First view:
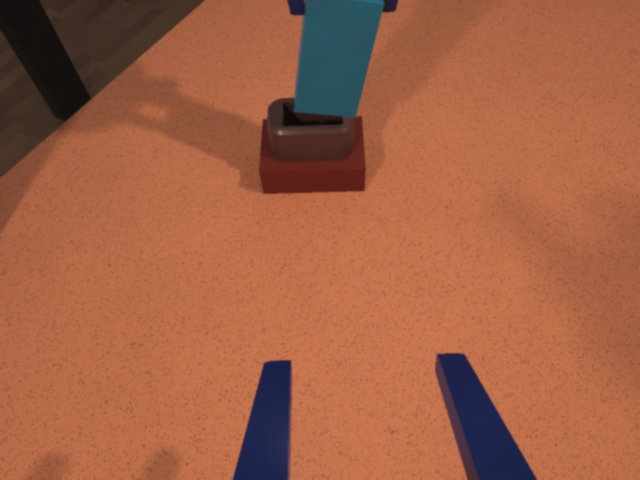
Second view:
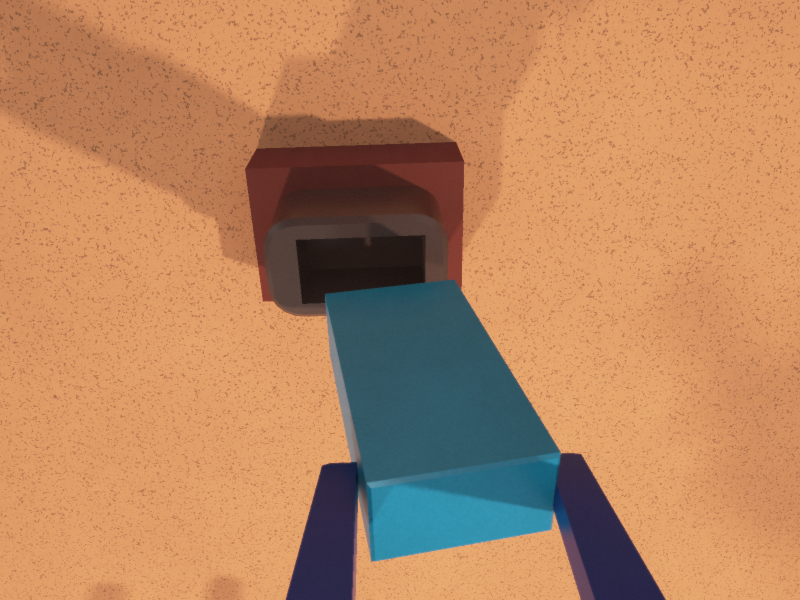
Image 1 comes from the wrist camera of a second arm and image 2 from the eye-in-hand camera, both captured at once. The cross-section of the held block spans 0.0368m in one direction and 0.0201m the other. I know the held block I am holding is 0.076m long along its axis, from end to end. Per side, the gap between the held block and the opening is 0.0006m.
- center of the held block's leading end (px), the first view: (324, 103)
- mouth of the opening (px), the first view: (312, 113)
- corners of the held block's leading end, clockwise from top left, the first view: (295, 90), (352, 95), (354, 117), (295, 112)
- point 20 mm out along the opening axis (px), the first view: (311, 88)
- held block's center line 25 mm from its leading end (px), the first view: (330, 70)
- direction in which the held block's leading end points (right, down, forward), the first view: [-0.13, 0.54, 0.83]
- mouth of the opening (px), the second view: (362, 270)
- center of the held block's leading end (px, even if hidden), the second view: (391, 316)
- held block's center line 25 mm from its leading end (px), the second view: (409, 363)
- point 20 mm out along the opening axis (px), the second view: (361, 301)
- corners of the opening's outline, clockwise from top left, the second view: (295, 239), (425, 235), (425, 299), (302, 303)
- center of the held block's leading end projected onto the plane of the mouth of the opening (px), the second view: (390, 292)
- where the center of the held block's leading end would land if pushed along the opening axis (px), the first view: (325, 121)
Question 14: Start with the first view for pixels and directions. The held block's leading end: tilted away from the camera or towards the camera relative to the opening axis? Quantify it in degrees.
1° away
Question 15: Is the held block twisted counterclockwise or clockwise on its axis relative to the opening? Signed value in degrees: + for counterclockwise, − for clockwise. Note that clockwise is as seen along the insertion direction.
0
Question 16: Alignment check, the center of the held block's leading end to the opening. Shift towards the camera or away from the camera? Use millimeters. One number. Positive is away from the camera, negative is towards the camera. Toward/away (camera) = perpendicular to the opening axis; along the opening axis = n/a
+8
